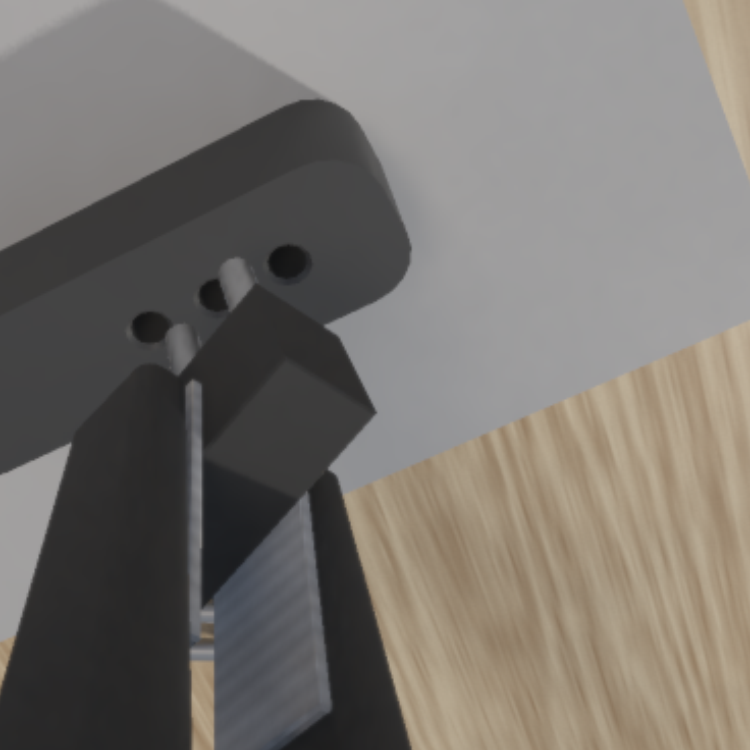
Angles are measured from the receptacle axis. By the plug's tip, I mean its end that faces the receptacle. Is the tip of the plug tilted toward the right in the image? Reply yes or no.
no
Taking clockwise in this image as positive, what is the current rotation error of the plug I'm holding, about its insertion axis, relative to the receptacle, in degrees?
-22.7°
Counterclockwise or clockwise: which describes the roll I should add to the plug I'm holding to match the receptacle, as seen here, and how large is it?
Clockwise, 22.7°.
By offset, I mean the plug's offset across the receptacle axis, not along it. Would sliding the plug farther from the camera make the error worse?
No
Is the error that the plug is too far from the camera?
No
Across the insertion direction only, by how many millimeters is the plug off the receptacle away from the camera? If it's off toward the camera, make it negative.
-4.8 mm
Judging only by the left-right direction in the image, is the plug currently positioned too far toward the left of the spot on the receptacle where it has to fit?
Yes
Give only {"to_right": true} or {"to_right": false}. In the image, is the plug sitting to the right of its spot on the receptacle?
{"to_right": false}
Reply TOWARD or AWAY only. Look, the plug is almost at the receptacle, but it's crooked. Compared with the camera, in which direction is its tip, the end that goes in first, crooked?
AWAY
